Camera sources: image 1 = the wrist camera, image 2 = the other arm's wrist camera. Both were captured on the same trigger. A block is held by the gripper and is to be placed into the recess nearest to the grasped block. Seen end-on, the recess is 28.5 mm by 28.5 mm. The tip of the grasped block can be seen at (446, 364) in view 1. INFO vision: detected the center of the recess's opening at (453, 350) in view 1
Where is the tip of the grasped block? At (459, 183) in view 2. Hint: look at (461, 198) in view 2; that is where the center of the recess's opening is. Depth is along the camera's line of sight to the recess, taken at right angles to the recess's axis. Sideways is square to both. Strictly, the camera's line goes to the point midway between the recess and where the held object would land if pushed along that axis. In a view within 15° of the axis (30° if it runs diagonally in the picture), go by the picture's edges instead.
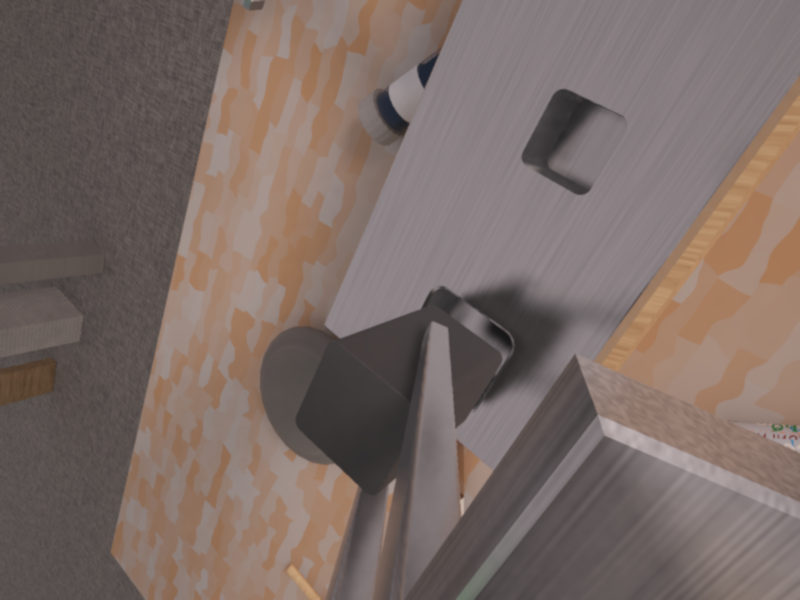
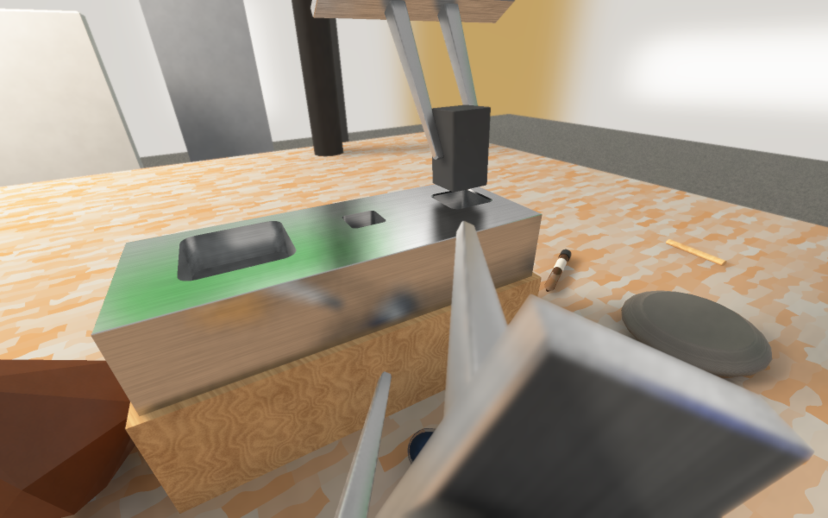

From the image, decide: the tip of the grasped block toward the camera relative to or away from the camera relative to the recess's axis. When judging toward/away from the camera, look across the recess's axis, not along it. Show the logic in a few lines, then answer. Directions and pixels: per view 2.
View 2: tip at (459, 183), recess at (461, 198)
View 1: tip at (446, 364), recess at (453, 350)
Let g be the gap along the axis, d the offset away from view 2's camera, and s the offset to the right in view 2
s ≈ -1.5 mm
In view 2 it looks 8.7 mm out along the axis: 0.94 g + 0.34 d = 8.7
In view 1 it looks 2.6 mm across the axis (down is positive): 0.99 d - 0.1 s = 2.6
Solving: g = 8.4 mm, d = 2.5 mm
Answer: away

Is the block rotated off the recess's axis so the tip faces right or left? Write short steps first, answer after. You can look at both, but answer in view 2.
Tip at (459, 183)
30 mm back along its center line: (459, 132)
If it were straight, that would be at (461, 133)
The difference has a component of 1.6 px left
At about 1.74 px/mm, that's 1.6 / 1.74 = 0.9 mm
Its rear end leans asin(0.9 / 30) = 2° that way, so its tip points right
Answer: right

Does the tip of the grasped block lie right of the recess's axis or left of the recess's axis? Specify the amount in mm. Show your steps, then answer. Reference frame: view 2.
Tip at (459, 183), recess at (461, 198)
Gap along the axis ≈ 8.3 mm
Pushed straight in, it lands at (458, 196)
Its miss has a component of 2.5 px left
Scale that way ≈ 1.61 px/mm
Offset = 2.5 / 1.61 = 1.6 mm
Answer: left, 1.6 mm

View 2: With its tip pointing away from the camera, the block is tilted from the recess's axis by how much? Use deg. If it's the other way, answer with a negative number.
-1

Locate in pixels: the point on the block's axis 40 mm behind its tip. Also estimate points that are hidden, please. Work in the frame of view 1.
(361, 413)

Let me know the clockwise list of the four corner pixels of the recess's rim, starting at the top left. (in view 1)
(437, 283), (516, 341), (468, 416), (398, 358)

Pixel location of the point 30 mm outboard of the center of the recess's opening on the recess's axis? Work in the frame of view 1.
(394, 378)

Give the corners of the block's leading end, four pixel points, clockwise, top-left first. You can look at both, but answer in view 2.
(431, 182), (464, 176), (488, 184), (453, 192)

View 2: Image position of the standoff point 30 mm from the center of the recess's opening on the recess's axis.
(463, 148)

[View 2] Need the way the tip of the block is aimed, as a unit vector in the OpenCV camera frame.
[0.05, 0.88, 0.47]

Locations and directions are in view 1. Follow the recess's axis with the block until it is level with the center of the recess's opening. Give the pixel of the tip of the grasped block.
(460, 356)

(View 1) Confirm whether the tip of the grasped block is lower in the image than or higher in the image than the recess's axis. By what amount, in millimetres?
lower, 2.6 mm

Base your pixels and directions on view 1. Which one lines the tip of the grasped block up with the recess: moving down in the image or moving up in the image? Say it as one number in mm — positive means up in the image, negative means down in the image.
2.6
